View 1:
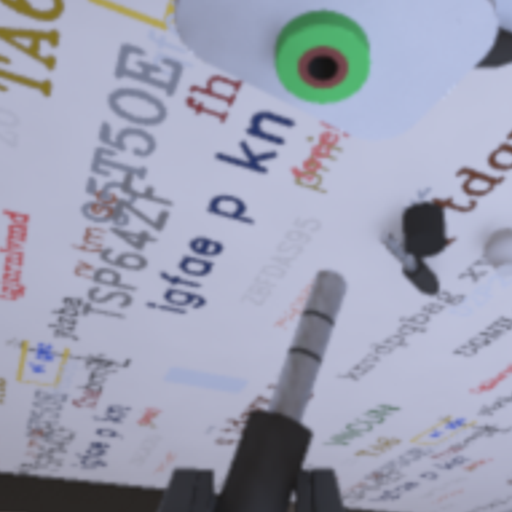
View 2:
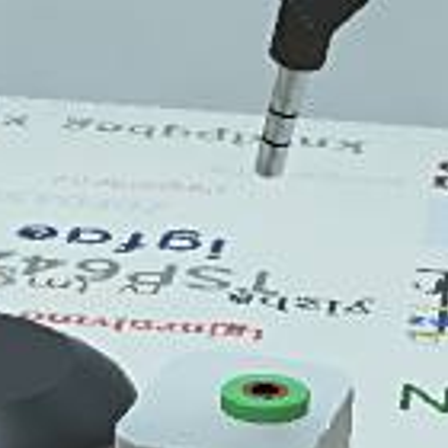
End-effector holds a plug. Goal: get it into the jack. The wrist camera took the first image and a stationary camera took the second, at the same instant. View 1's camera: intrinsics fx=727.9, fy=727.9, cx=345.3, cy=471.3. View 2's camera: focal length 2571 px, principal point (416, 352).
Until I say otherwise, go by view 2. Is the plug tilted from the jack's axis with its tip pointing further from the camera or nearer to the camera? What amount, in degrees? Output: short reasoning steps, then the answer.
If it were straight, the plug would be seen about 72° from end-on
It's seen about 56° from end-on
Its back end leans 72 - 56 = 16° nearer to the camera, so its tip points further from the camera
Final answer: 16° further
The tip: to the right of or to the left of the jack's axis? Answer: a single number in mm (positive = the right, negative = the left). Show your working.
Tip at (267, 173), jack at (265, 389)
Gap along the axis ≈ 50.0 mm
Pushed straight in, it lands at (259, 388)
Its miss has a component of 6.3 px to the left
Scale that way ≈ 4.53 px/mm
Offset = 6.3 / 4.53 = 1.4 mm
Final answer: -1.4
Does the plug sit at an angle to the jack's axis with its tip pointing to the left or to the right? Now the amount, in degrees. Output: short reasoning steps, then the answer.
Tip at (267, 173)
30 mm back along its center line: (297, 56)
If it were straight, that would be at (273, 36)
The difference has a component of 24.7 px to the right
At about 4.8 px/mm, that's 24.7 / 4.8 = 5.1 mm
Its back end leans asin(5.1 / 30) = 10° that way, so its tip points to the left
Final answer: 10° left
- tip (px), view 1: (333, 276)
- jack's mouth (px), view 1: (322, 68)
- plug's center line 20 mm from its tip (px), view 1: (299, 373)
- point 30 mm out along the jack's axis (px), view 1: (325, 189)
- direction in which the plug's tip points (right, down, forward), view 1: [0.30, -0.93, 0.23]
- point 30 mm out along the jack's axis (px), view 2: (270, 262)
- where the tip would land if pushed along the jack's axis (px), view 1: (328, 63)
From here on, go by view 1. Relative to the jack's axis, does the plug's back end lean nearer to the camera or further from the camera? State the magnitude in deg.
4° further
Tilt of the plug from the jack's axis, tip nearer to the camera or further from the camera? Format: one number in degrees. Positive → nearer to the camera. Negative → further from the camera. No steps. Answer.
4
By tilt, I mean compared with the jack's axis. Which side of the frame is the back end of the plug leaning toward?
Left
